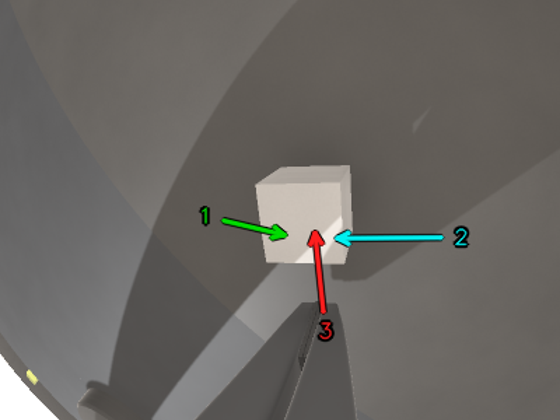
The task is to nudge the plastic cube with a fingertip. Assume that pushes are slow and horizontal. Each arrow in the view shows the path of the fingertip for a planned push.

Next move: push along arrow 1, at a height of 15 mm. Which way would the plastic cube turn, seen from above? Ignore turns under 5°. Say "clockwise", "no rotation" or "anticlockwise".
anticlockwise
